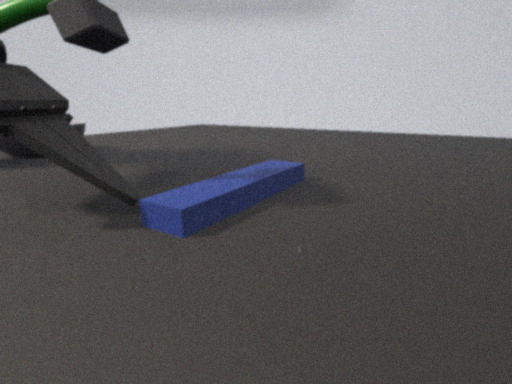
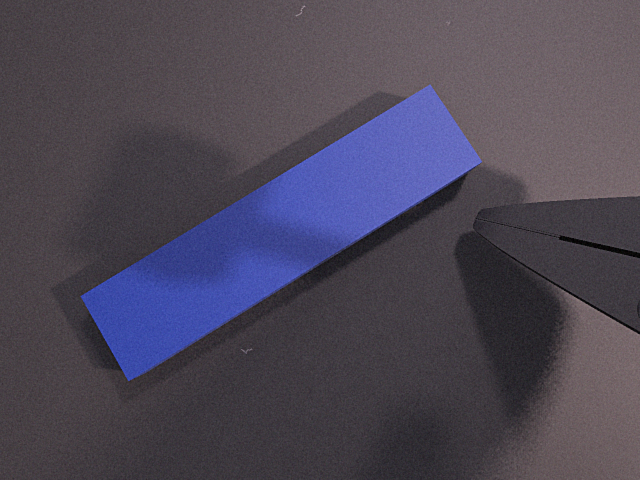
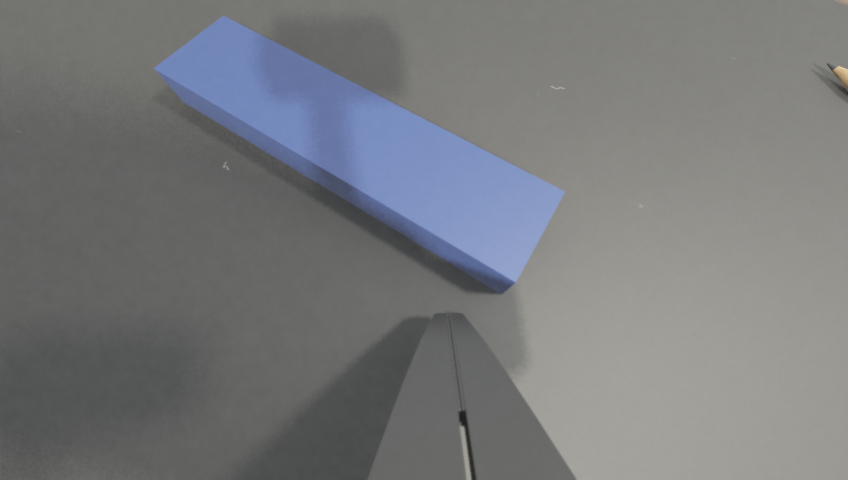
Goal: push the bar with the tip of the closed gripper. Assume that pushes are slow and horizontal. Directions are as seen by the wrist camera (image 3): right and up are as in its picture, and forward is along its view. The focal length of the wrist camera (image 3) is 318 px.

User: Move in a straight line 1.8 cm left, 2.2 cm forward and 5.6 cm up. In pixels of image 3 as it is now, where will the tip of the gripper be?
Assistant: (401, 171)

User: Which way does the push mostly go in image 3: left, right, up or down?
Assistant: up

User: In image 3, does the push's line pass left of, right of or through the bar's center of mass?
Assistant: Right of it

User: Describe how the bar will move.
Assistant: It slides, and turns counterclockwise by about 15° (seen from above).

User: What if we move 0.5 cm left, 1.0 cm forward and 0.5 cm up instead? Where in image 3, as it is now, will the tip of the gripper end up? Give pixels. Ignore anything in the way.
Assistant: (432, 299)

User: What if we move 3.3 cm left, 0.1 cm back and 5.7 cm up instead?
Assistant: (352, 151)

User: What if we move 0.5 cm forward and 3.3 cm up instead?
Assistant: (448, 224)

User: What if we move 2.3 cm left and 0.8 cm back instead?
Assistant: (377, 325)
